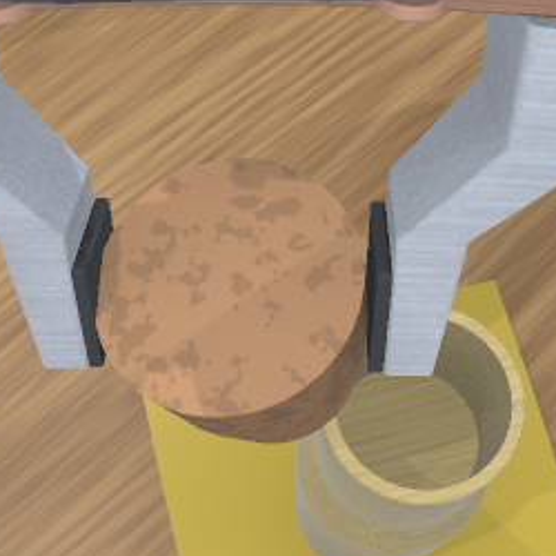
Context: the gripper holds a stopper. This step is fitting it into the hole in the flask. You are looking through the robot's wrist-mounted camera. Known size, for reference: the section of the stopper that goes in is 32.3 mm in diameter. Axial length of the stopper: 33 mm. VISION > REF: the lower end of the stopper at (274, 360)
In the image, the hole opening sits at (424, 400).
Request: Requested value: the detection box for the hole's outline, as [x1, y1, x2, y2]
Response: [334, 316, 511, 489]
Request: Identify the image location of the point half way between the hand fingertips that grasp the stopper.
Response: (238, 330)
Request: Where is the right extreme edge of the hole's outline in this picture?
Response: (511, 419)
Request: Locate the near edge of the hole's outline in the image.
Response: (406, 488)
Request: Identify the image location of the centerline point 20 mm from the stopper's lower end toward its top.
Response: (246, 316)
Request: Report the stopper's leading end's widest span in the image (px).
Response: 169
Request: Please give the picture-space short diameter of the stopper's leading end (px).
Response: 158
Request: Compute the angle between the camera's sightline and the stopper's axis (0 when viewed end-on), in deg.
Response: 20.3
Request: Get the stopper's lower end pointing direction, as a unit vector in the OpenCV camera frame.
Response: [0.17, 0.32, 0.93]
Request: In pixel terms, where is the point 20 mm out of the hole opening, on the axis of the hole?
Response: (440, 368)
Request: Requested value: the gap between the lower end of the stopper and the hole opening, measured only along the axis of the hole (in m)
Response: 0.0246
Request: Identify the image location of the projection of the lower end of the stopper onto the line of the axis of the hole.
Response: (445, 360)
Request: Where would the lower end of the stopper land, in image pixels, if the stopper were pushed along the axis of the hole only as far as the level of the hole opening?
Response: (277, 401)
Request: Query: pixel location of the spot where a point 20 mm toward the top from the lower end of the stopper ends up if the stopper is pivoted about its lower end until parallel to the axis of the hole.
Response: (270, 315)
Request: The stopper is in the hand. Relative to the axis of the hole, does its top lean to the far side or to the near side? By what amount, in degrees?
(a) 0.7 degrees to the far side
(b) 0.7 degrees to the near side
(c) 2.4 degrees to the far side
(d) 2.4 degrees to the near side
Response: d
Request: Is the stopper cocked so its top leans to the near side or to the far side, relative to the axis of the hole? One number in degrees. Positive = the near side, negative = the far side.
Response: 2.4
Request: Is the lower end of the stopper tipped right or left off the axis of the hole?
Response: right
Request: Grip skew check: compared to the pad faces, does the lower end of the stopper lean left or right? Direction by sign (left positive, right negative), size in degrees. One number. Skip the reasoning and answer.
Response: -9.1
